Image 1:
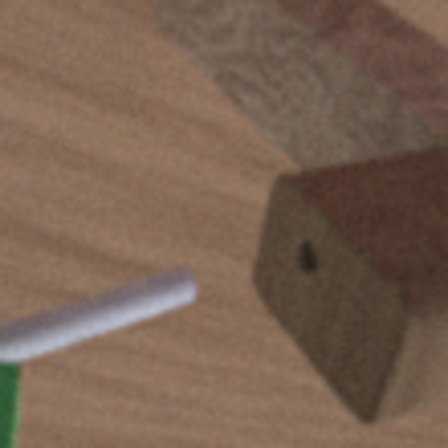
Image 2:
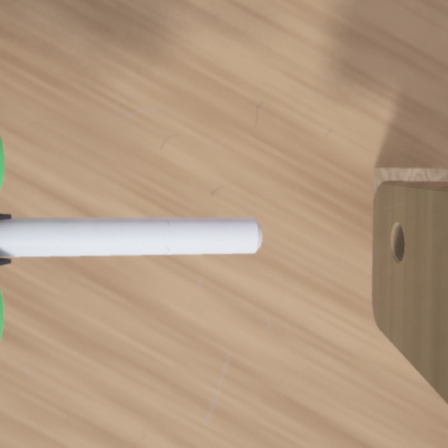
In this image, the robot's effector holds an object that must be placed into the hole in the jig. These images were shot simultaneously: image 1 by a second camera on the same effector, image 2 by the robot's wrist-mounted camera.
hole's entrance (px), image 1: (306, 257)
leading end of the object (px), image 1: (189, 282)
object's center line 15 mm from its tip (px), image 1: (100, 312)
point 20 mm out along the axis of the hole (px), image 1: (189, 281)
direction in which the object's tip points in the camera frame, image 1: [0.83, -0.12, 0.55]
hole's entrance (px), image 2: (397, 242)
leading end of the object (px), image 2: (259, 235)
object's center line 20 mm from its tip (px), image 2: (118, 236)
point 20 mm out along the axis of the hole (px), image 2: (264, 241)
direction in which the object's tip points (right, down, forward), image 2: [0.98, 0.02, 0.21]
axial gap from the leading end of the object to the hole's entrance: 20.8 mm
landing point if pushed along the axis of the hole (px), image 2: (400, 236)
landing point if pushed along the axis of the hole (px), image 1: (311, 256)
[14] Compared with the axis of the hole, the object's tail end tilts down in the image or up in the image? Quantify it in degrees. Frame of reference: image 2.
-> 1.0 degrees down
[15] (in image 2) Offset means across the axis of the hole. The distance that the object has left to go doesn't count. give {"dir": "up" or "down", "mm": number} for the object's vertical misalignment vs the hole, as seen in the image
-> {"dir": "up", "mm": 0.9}
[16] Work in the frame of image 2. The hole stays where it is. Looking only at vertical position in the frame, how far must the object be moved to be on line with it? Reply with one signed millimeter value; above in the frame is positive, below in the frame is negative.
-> -0.9 mm
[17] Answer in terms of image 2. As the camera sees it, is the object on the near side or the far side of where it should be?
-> the near side
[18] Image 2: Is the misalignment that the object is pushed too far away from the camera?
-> No
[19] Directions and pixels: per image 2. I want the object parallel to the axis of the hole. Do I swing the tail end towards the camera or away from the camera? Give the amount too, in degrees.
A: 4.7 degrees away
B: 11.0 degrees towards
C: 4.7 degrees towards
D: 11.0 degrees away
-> D
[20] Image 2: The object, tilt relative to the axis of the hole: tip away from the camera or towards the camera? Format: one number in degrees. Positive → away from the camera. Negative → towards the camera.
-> 11.0
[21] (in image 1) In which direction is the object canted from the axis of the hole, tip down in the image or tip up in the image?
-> up
